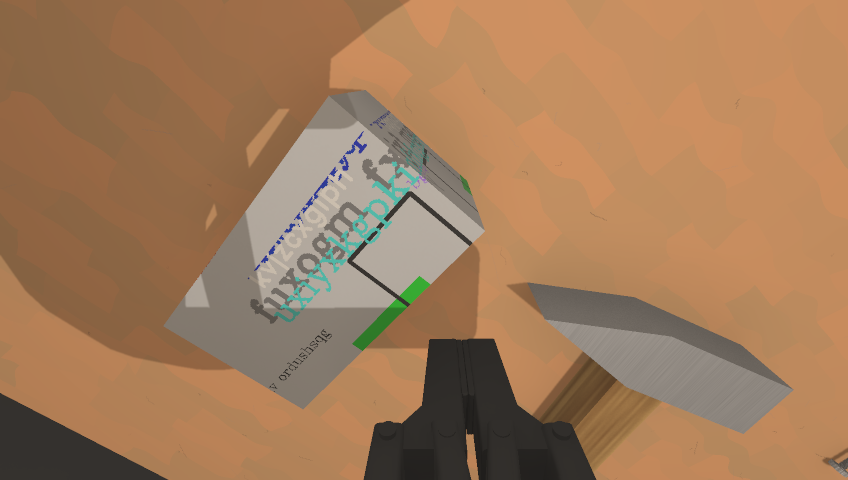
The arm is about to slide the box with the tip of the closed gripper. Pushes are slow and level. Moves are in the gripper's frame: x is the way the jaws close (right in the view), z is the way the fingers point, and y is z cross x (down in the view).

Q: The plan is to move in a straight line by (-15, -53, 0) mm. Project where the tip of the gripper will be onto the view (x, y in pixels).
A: (416, 221)

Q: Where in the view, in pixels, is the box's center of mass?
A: (335, 243)

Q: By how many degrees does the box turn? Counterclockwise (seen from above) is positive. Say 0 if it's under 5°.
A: 28

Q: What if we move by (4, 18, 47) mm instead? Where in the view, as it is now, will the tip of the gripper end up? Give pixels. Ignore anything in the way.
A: (460, 322)

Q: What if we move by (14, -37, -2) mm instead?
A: (508, 267)

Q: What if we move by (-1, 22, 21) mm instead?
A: (454, 364)

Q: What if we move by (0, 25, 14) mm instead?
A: (457, 381)

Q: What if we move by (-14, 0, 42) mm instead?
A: (424, 296)

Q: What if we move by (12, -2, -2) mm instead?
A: (496, 356)
